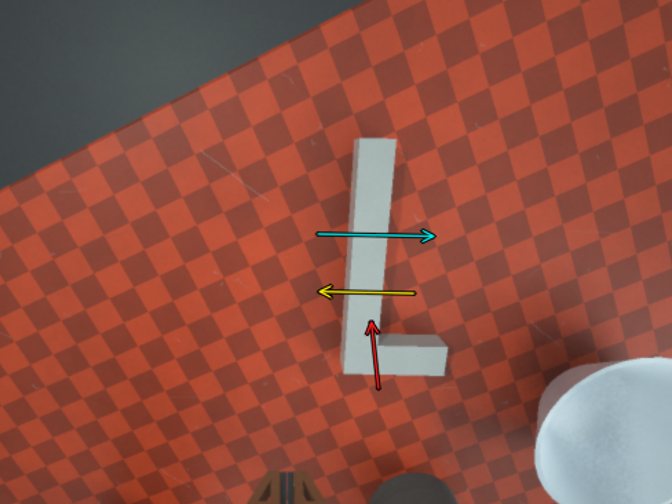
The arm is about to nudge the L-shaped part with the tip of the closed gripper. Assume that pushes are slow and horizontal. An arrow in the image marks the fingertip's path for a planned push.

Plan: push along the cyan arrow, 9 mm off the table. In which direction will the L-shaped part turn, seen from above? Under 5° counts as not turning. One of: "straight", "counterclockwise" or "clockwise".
clockwise
